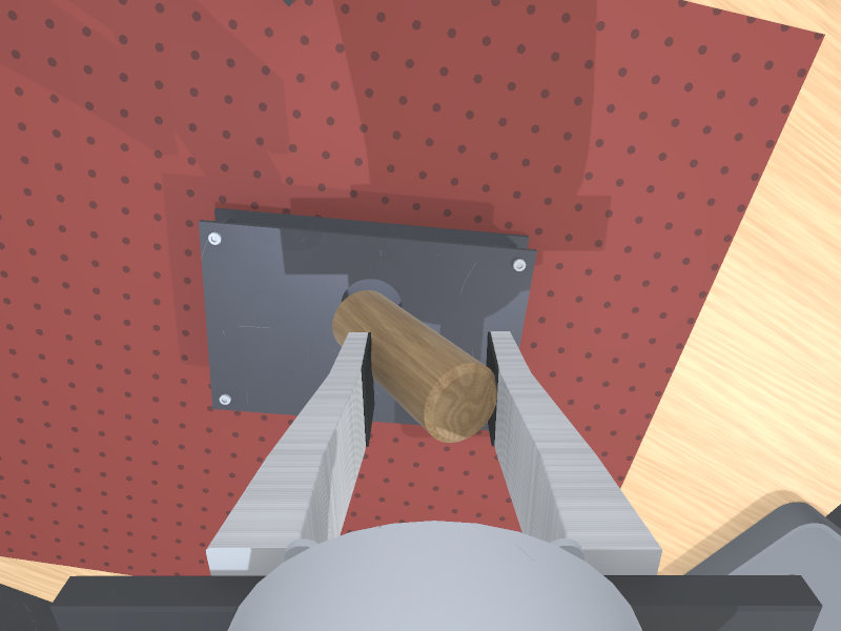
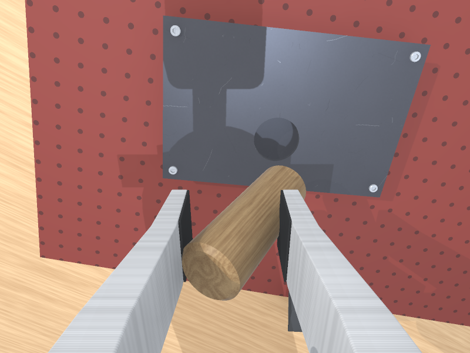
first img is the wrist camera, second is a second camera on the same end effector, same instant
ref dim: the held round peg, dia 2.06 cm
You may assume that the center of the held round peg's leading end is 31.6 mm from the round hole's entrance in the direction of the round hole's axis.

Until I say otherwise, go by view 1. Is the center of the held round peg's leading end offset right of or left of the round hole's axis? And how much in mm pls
2.5 mm left

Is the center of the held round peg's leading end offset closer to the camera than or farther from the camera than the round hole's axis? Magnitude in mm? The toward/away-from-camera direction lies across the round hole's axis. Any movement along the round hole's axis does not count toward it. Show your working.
View 1: tip at (361, 320), round hole at (371, 307)
View 2: tip at (284, 186), round hole at (276, 139)
Let g be the gap along the axis, d the offset away from view 1's camera, and s the offset to the right in view 1
s ≈ -2.5 mm
In view 1 it looks 4.4 mm out along the axis: 0.42 g + 0.91 d + 0.01 s = 4.4
In view 2 it looks 19.7 mm out along the axis: 0.35 g - 0.76 d - 0.54 s = 19.7
Solving: g = 31.5 mm, d = -9.7 mm
Final answer: 9.7 mm closer

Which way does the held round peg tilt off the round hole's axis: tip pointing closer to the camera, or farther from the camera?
Farther

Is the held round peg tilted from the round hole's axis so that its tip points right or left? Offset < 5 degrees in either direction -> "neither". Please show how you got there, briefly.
Tip at (361, 320)
50 mm back along its center line: (444, 388)
If it were straight, that would be at (340, 411)
The difference has a component of 97.8 px right
At about 4.16 px/mm, that's 97.8 / 4.16 = 23.5 mm
Its rear end leans asin(23.5 / 50) = 28° that way, so its tip points left
Final answer: Left
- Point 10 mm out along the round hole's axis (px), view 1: (369, 319)
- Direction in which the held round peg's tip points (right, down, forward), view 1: [-0.49, -0.33, 0.81]
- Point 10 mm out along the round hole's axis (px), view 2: (279, 146)
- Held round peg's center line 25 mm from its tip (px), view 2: (258, 215)
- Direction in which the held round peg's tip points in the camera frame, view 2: [0.49, -0.41, 0.77]
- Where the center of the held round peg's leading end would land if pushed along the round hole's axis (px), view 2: (275, 158)
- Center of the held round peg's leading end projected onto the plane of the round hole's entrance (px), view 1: (370, 282)

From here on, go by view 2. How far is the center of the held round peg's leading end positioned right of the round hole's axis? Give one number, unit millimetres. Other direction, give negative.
-3.3

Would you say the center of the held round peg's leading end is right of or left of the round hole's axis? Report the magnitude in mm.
3.3 mm left
